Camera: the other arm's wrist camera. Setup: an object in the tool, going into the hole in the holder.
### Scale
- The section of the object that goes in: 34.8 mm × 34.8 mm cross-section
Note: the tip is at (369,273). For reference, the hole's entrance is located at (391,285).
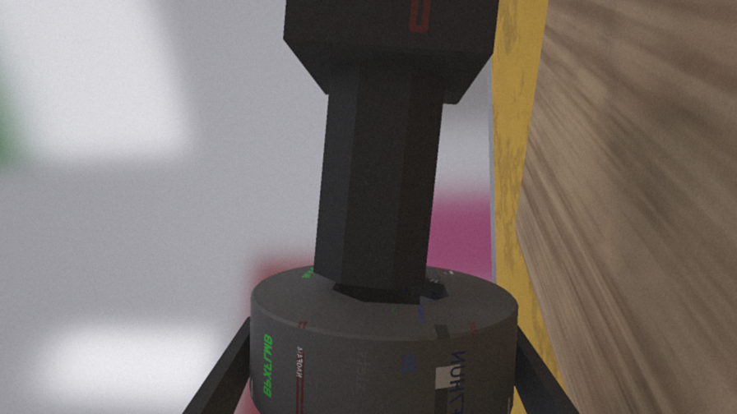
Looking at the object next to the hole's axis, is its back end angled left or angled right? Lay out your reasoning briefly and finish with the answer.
Tip at (369,273)
50 mm back along its center line: (384,120)
If it were straight, that would be at (374,120)
The difference has a component of 9.8 px right
At about 3.1 px/mm, that's 9.8 / 3.1 = 3.2 mm
Its back end leans asin(3.2 / 50) = 4° that way, so its tip points left
So: right
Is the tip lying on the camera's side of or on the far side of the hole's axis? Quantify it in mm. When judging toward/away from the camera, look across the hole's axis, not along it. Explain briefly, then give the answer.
Tip at (369,273), hole at (391,285)
Gap along the axis ≈ 3.9 mm
Pushed straight in, it lands at (369,284)
Its miss has a component of 0.2 px away from the camera
Scale that way ≈ 0.8 px/mm
Offset = 0.2 / 0.8 = 0.2 mm
So: 0.2 mm to the far side
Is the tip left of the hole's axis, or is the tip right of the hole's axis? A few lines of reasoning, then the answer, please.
Tip at (369,273), hole at (391,285)
Gap along the axis ≈ 3.9 mm
Pushed straight in, it lands at (369,284)
Its miss has a component of 22.0 px left
Scale that way ≈ 3.04 px/mm
Offset = 22.0 / 3.04 = 7.2 mm
So: left
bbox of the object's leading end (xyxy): [314, 261, 423, 288]
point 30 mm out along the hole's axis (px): (394,194)
